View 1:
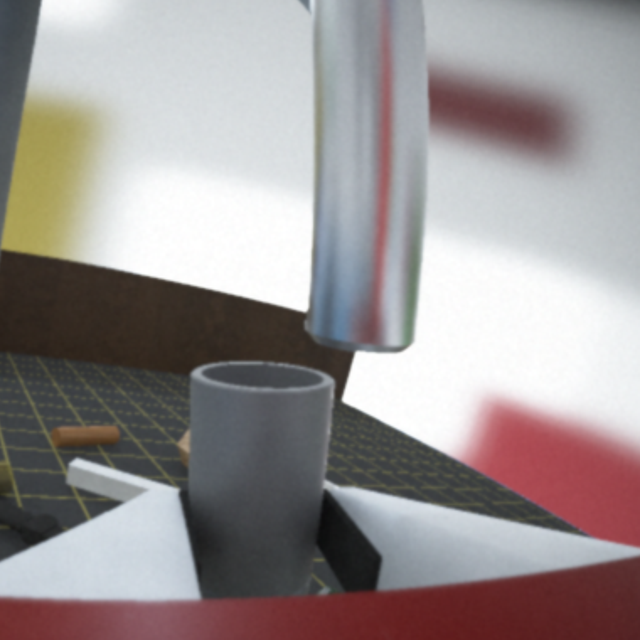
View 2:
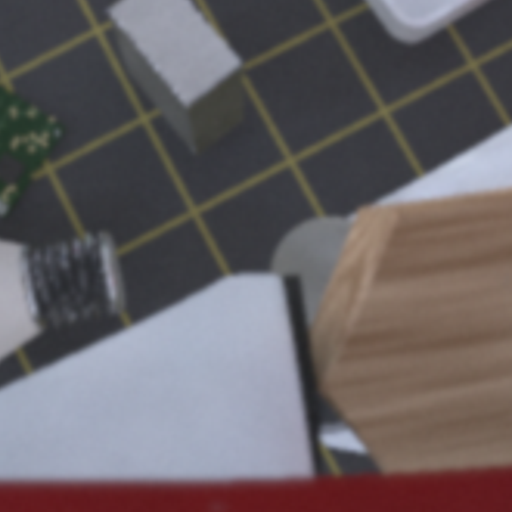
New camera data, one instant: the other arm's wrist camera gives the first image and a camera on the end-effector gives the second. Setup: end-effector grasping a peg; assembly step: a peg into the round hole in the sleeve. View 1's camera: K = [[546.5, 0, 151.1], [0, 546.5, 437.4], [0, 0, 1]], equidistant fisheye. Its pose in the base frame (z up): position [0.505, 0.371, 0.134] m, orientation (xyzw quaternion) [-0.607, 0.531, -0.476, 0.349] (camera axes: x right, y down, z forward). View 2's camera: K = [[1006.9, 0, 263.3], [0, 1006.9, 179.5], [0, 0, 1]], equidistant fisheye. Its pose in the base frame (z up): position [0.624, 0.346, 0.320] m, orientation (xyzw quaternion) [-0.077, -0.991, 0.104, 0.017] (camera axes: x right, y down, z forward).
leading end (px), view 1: (360, 344)
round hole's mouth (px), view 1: (262, 374)
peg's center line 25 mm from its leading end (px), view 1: (369, 216)
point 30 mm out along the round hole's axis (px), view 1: (267, 220)
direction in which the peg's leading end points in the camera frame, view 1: [-0.01, 0.94, 0.35]
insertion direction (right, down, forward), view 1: [0.00, 0.95, 0.31]
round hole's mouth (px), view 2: (324, 367)
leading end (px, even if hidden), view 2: (327, 274)
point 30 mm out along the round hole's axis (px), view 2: (344, 398)
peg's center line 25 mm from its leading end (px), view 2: (350, 285)
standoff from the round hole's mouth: 7.0 mm
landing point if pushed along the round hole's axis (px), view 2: (323, 271)
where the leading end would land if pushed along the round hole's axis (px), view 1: (357, 378)
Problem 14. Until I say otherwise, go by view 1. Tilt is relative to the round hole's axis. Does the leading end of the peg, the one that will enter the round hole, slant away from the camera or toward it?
away
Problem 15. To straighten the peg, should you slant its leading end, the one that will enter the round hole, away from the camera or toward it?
toward
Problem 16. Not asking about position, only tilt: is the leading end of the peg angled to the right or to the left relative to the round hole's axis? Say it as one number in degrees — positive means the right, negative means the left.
-1
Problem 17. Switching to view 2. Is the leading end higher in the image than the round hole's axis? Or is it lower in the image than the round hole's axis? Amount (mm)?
19.2 mm higher
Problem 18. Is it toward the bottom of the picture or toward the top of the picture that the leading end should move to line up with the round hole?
down
